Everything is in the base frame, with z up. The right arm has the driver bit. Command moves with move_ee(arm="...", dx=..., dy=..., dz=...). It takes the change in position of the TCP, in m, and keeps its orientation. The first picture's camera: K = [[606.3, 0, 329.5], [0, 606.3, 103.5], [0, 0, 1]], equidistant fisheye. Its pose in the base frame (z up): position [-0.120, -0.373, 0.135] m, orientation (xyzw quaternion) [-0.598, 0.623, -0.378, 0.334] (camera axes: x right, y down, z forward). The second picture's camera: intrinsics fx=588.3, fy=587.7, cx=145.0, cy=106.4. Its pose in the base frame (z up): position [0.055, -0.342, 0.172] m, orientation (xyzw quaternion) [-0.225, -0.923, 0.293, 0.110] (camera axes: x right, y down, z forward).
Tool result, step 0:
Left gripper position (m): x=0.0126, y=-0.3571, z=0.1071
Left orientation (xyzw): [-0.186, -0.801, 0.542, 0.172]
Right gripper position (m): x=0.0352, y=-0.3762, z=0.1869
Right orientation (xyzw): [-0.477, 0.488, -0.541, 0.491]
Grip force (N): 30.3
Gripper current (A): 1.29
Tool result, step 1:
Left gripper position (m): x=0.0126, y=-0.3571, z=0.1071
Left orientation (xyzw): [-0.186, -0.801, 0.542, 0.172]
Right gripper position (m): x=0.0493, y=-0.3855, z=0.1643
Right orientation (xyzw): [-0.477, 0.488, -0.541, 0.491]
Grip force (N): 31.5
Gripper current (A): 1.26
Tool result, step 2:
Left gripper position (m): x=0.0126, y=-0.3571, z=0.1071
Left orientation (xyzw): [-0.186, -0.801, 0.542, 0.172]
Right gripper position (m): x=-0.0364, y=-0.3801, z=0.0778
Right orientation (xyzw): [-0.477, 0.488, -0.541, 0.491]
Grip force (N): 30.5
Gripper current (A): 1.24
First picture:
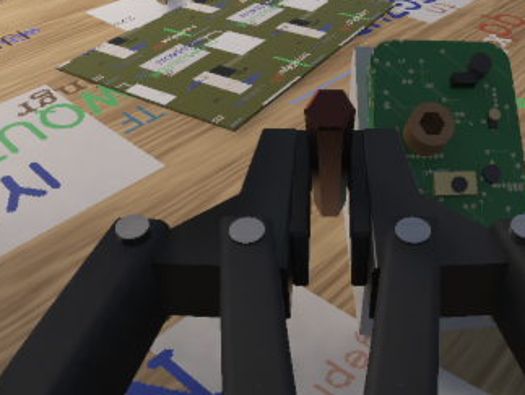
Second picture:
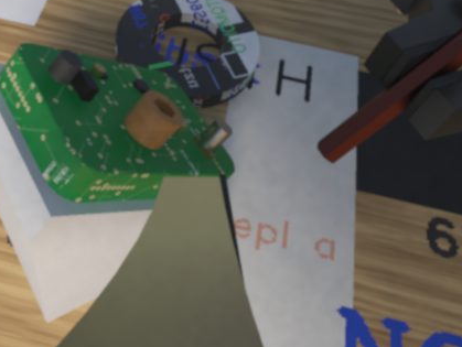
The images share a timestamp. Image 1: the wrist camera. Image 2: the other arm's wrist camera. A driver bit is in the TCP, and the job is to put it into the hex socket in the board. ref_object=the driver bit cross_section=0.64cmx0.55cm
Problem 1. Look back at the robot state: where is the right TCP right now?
x=-0.0364, y=-0.3801, z=0.0778

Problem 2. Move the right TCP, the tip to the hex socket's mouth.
move_ee(arm="right", dx=0.0282, dy=-0.0269, dz=0.0019)

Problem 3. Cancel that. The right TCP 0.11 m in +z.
move_ee(arm="right", dx=0.0000, dy=0.0000, dz=0.1100)

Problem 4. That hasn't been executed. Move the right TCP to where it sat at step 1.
move_ee(arm="right", dx=0.0857, dy=-0.0054, dz=0.0865)
